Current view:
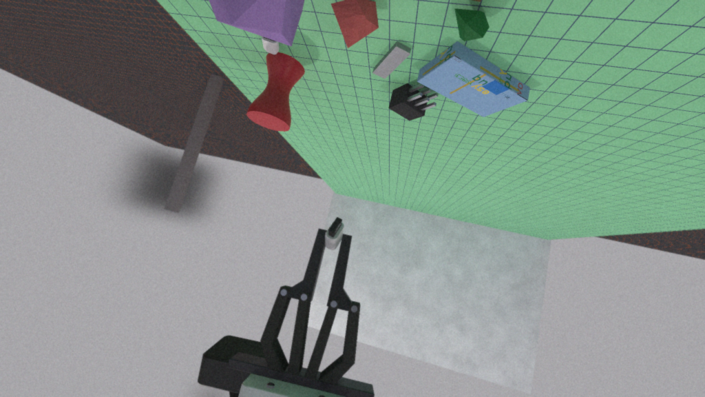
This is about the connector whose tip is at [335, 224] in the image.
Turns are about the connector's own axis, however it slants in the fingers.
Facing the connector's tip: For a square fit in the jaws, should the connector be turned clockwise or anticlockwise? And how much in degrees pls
anticlockwise, 16 deg
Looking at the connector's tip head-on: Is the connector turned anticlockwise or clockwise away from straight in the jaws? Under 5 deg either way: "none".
clockwise
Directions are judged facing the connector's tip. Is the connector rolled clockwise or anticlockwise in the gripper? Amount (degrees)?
clockwise, 16 deg
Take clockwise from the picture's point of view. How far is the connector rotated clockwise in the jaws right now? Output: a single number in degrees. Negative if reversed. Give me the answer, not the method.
16
